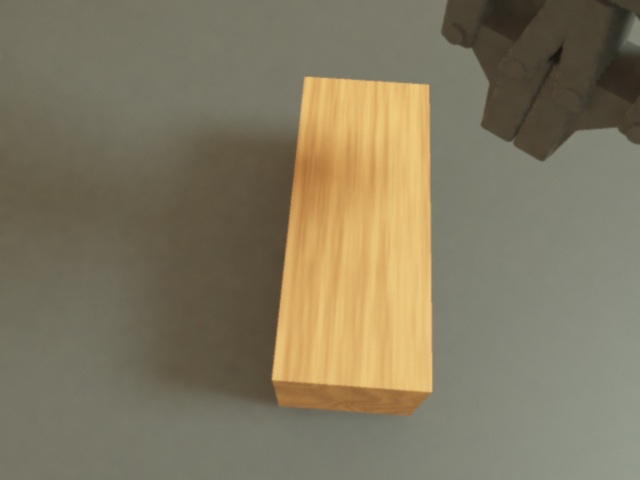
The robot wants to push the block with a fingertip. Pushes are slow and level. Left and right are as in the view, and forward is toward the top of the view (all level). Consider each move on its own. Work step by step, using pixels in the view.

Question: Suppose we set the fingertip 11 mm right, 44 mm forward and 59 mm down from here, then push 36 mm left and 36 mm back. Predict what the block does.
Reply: Center of mass: [355, 241]
Path: [486, 121] to [394, 205]
Looking along the push, its line passes 1 mm right of the center of mass.
The fingertip meets that side 49° from head-on, so it slides along it, and the force ends up right of the center of mass.
That turns it counterclockwise.
Answer: It slides, and turns counterclockwise by about 15° (seen from above).

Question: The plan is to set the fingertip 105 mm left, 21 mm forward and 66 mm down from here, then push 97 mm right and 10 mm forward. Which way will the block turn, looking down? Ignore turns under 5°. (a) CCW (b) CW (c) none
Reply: Center of mass: [355, 241]
Path: [170, 184] to [432, 162]
Looking along the push, its line passes 35 mm left of the center of mass.
Pushing on the left turns it clockwise.
Answer: b

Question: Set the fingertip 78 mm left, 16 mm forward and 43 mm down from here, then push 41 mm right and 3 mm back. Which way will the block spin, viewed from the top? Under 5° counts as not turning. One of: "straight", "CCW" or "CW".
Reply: Center of mass: [355, 241]
Path: [237, 162] to [363, 170]
Looking along the push, its line passes 20 mm left of the center of mass.
Pushing on the left turns it clockwise.
Answer: CW

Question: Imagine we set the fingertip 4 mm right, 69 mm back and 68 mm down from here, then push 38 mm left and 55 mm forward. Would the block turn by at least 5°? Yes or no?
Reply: Center of mass: [355, 241]
Path: [501, 446] to [368, 277]
The line of the push goes through the center of mass.
The fingertip meets that side 51° from head-on, so it slides along it, and the force ends up left of the center of mass.
That turns it clockwise.
Answer: Yes
